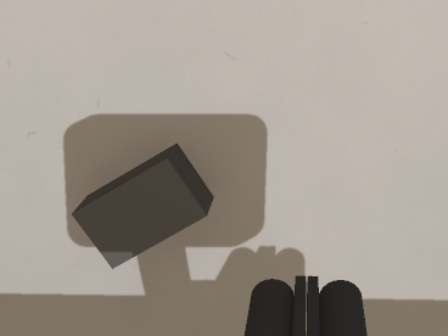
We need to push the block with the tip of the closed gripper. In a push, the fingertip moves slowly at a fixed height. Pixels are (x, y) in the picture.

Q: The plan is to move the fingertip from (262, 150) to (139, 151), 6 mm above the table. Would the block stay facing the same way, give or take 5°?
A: No

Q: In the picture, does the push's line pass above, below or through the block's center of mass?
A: Above it

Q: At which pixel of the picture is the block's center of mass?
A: (145, 205)

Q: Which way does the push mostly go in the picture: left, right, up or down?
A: left
